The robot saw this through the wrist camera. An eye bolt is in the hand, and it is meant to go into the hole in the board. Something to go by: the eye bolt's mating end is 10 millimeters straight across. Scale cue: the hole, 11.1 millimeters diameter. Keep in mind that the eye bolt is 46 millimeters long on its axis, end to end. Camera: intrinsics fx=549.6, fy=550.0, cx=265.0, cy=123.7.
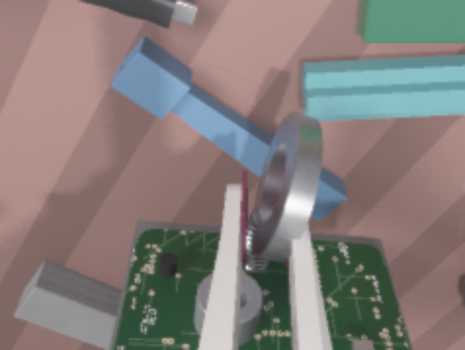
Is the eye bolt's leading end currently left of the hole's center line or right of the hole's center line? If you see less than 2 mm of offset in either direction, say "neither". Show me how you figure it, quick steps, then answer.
Leading end at (251, 257), hole at (230, 294)
Gap along the axis ≈ 17.9 mm
Pushed straight in, it lands at (243, 299)
Its miss has a component of 13.8 px right
Scale that way ≈ 3.39 px/mm
Offset = 13.8 / 3.39 = 4.1 mm
=> Right
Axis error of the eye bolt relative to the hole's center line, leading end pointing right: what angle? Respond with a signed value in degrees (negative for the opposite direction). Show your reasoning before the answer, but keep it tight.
Leading end at (251, 257)
30 mm back along its center line: (287, 177)
If it were straight, that would be at (267, 173)
The difference has a component of 21.2 px right
At about 4.05 px/mm, that's 21.2 / 4.05 = 5.2 mm
Its back end leans asin(5.2 / 30) = 10° that way, so its leading end points left
=> -10
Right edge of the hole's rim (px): (248, 298)
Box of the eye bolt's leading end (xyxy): [234, 244, 267, 271]
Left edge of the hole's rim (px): (211, 291)
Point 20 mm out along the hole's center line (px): (238, 247)
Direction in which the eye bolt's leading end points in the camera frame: [-0.31, 0.79, 0.53]
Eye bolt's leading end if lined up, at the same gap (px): (237, 252)
